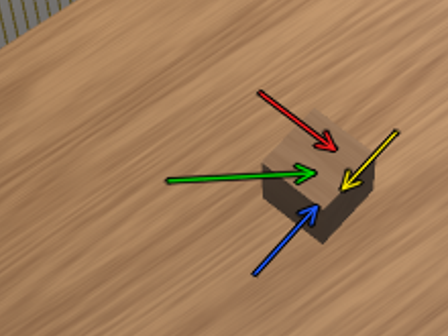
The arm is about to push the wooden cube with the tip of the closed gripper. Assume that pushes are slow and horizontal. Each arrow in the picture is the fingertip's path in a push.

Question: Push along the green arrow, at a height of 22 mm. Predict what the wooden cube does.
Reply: It slides along with almost no turn.
